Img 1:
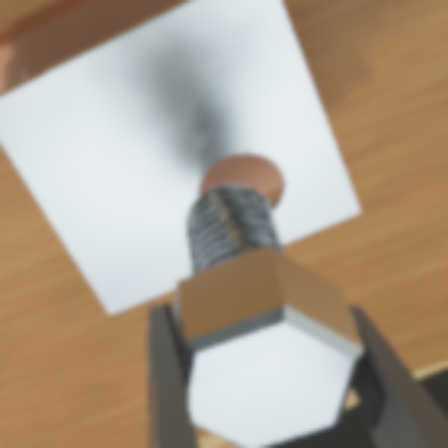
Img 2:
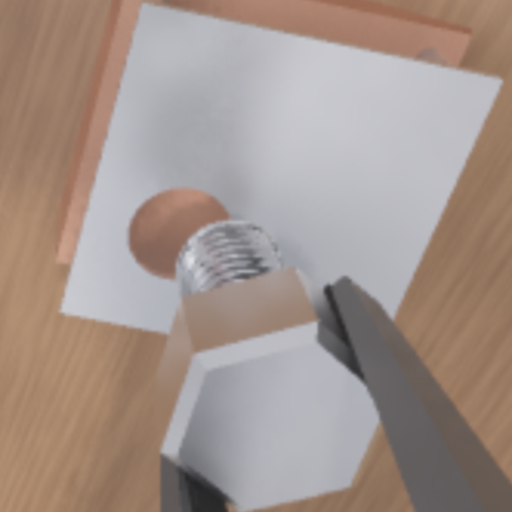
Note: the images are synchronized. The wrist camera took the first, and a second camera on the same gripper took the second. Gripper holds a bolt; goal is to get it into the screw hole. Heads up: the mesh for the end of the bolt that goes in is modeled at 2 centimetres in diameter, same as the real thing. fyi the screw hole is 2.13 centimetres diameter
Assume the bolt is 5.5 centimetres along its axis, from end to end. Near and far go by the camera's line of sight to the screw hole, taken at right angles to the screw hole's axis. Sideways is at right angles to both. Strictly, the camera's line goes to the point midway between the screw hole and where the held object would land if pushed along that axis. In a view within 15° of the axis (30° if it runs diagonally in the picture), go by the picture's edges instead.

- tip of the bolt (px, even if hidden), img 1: (227, 219)
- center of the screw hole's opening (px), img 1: (241, 191)
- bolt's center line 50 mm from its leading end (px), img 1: (262, 371)
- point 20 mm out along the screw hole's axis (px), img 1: (257, 238)
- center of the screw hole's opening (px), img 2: (179, 235)
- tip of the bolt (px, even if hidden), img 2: (227, 265)
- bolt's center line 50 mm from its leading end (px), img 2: (274, 412)
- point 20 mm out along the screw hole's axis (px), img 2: (188, 282)
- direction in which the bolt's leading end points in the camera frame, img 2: [0.03, -0.52, 0.85]
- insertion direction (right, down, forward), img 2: [0.06, -0.55, 0.84]
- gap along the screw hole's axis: 17.8 mm
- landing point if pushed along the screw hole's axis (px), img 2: (217, 223)
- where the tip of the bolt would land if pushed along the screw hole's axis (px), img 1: (214, 177)

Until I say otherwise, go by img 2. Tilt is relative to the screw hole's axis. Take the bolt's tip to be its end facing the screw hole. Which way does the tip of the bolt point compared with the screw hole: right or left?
Left

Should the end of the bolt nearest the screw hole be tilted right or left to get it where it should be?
right

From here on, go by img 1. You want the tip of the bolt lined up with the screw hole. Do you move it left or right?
right

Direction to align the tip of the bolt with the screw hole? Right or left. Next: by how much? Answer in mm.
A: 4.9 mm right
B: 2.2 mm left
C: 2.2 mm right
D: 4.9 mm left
A
